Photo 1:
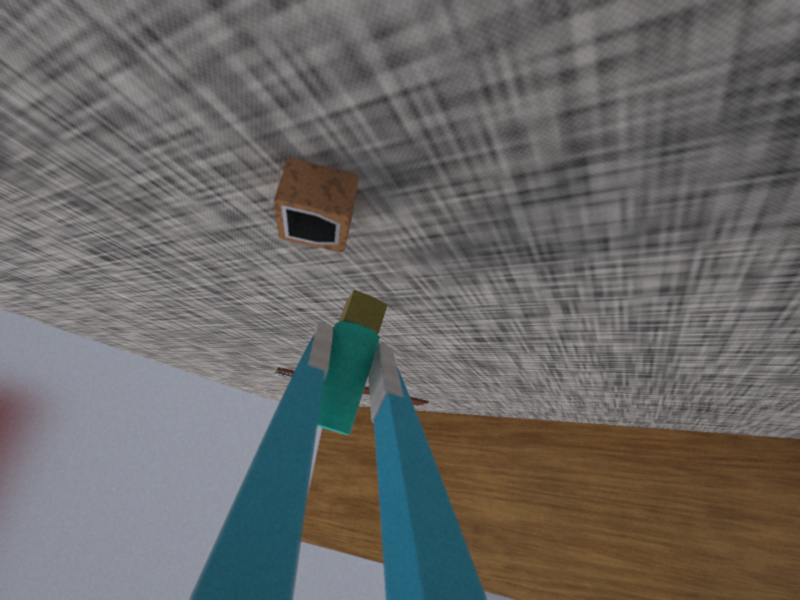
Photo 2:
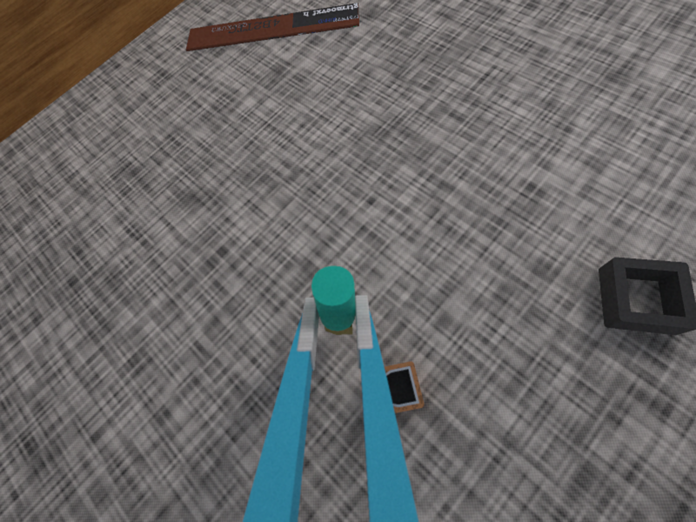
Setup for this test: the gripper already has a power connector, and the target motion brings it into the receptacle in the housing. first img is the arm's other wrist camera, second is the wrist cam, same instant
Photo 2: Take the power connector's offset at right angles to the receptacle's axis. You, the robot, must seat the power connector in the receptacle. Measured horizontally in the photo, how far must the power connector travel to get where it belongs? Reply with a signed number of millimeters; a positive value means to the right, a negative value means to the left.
+28 mm
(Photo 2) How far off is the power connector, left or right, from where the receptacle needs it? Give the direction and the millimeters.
28 mm left
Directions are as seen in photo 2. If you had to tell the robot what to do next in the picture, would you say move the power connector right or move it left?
I'd say move it right.
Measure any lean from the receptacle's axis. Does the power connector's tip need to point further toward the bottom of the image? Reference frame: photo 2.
No
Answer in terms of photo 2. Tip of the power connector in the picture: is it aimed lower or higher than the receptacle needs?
lower
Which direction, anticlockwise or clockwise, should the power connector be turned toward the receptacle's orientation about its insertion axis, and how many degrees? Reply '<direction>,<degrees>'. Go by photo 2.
anticlockwise,8
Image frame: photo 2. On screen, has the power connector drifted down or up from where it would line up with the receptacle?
Up
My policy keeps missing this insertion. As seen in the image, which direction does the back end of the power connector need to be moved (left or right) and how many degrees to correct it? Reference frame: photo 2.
Left, 6 degrees
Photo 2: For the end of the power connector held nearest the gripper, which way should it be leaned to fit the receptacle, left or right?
left
